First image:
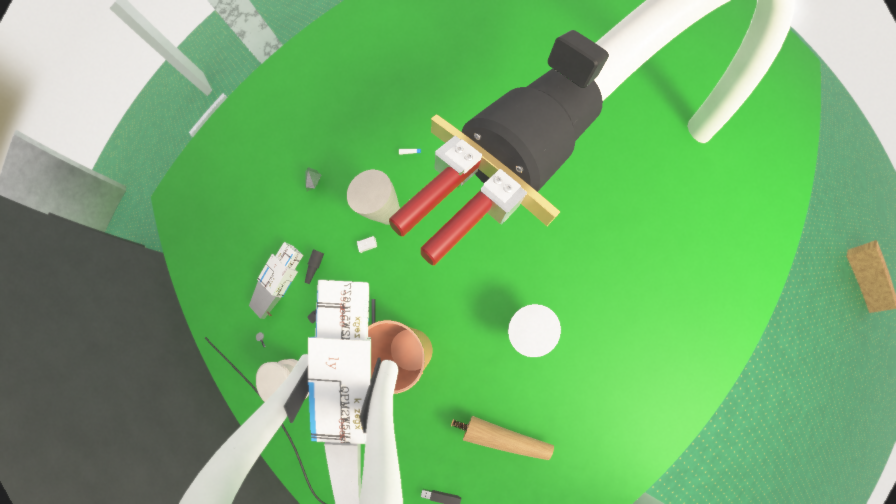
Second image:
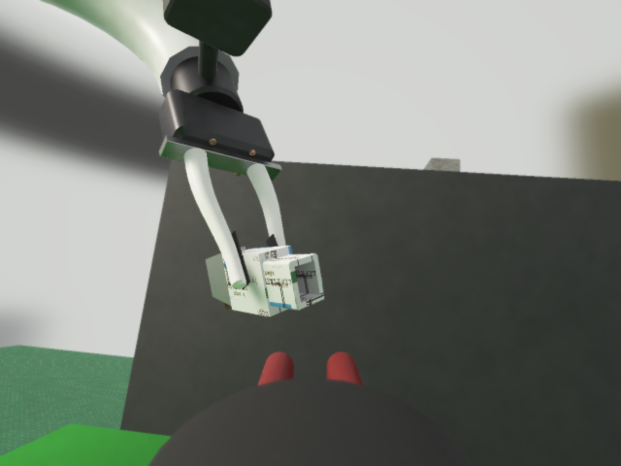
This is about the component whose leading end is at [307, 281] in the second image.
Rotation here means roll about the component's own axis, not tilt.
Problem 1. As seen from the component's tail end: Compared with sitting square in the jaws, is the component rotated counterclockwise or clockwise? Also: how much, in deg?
clockwise, 13 degrees

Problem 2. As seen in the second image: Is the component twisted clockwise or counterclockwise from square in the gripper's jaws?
counterclockwise
